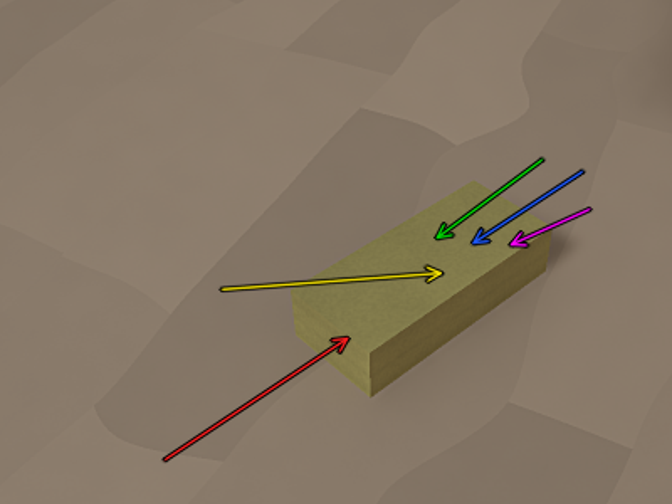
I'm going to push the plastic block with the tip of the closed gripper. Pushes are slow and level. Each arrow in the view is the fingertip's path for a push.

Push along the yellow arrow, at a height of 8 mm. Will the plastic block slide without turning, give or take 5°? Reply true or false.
false
